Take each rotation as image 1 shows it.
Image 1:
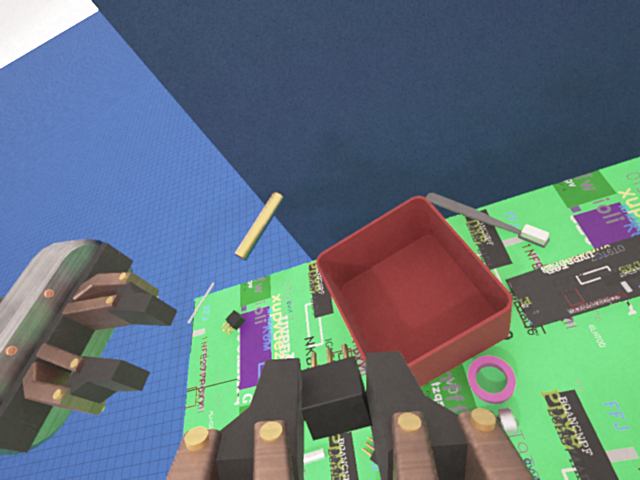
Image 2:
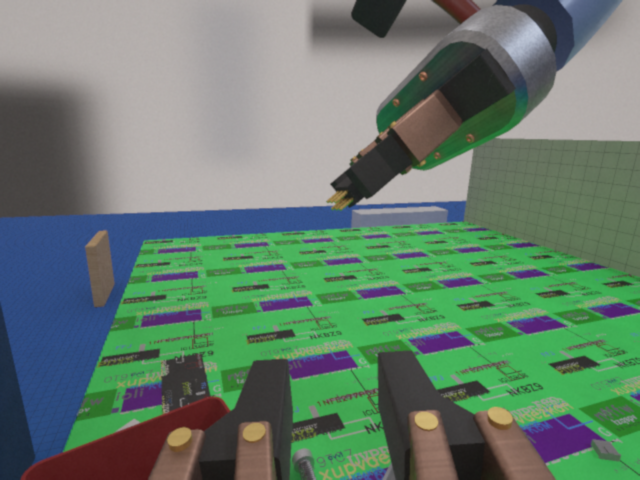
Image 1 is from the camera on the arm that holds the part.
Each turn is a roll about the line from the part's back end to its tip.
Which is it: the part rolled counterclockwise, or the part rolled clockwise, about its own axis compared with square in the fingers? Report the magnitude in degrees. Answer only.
13° counterclockwise
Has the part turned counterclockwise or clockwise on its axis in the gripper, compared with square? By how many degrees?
13° counterclockwise
